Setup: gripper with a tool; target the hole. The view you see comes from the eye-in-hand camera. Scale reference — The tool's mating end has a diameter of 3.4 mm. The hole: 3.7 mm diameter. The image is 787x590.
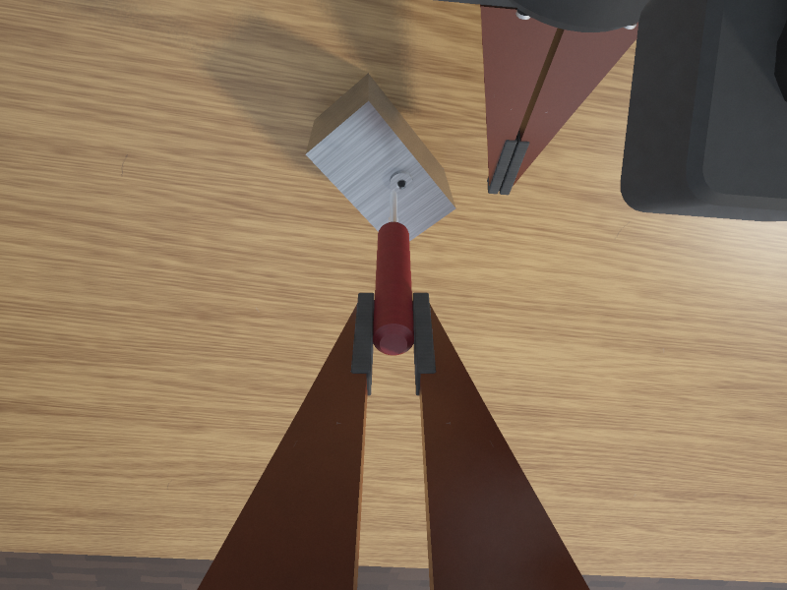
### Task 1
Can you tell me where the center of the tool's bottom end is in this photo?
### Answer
(393, 189)
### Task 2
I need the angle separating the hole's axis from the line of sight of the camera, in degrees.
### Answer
24 degrees
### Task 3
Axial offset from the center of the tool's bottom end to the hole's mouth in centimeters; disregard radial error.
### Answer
1.70 cm
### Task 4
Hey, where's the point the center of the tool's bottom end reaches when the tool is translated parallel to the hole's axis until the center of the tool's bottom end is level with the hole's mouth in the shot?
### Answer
(391, 174)
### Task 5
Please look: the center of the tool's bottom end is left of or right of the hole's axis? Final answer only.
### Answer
Left
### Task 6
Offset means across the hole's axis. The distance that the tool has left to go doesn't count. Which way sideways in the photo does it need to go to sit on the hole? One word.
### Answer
right
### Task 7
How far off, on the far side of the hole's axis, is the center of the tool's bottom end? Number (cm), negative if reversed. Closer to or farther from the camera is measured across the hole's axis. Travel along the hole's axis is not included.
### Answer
-0.56
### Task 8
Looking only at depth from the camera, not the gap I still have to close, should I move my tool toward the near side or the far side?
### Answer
Toward the far side.
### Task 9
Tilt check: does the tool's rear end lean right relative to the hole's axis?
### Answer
No
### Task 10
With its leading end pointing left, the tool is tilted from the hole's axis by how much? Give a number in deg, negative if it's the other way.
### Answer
-2
